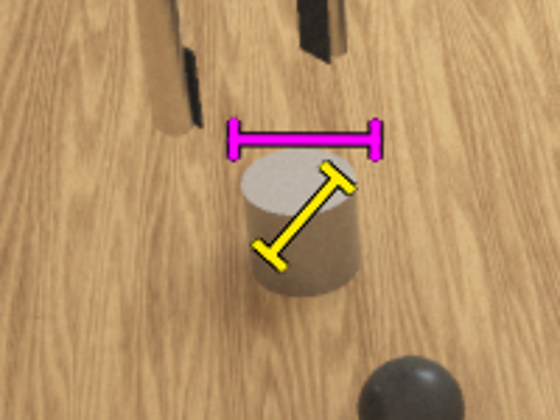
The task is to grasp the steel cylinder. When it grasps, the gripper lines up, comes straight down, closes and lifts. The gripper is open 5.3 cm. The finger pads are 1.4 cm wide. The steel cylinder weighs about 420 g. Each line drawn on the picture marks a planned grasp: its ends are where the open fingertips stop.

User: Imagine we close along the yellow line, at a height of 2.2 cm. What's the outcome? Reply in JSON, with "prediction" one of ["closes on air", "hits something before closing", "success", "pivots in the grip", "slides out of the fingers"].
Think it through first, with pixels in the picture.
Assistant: Open fingertips: [269, 255] and [337, 177]
Way in: clear.
The fingers overlap it by 1.6 cm from their tips.
Width at the pads: 4.1 cm
Once gripped, the pads press on it head-on.
Weight: about 420 g
Center of mass: [302, 222], 0.1 cm horizontally from the middle of where it's gripped
The pads can hold that.
Answer: {"prediction": "success"}
